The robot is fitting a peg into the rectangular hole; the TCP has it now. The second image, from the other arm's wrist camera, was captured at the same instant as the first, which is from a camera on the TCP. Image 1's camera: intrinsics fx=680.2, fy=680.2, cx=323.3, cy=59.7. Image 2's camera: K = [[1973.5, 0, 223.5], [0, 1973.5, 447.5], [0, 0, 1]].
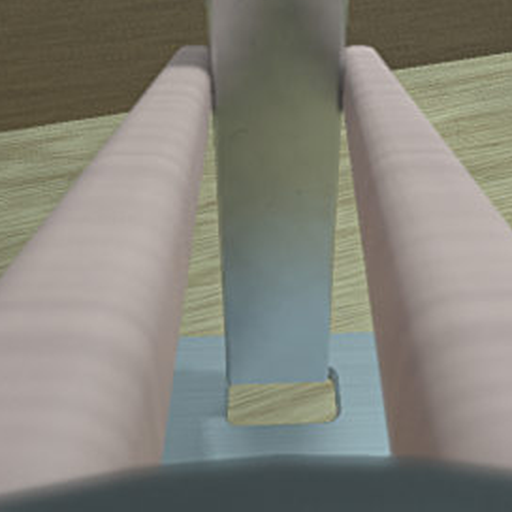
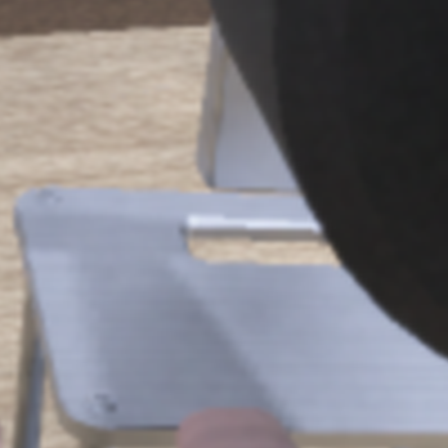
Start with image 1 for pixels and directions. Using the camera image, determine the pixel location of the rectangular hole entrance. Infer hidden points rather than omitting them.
(282,394)
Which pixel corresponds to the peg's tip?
(277,366)
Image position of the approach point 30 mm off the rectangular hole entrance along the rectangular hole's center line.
(282,307)
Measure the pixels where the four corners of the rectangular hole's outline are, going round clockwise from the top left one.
(229,371), (333,368), (338,418), (226,422)
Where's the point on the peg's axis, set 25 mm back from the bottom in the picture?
(277,290)
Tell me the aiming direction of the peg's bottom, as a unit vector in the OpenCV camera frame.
[-0.03, 0.88, 0.47]
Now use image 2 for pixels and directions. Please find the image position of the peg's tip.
(270,181)
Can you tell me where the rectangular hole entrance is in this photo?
(268,241)
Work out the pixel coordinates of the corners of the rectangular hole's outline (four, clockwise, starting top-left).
(181,219), (337,224), (357,263), (196,258)
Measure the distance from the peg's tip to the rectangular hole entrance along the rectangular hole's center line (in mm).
10 mm
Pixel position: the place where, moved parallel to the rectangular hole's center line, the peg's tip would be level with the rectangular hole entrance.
(261,241)
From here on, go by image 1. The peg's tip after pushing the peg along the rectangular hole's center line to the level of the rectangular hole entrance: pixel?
(277,394)
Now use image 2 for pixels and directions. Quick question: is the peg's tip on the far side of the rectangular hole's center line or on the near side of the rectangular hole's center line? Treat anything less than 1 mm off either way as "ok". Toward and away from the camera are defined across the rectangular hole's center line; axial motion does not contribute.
ok
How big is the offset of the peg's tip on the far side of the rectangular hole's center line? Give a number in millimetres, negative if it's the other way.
0
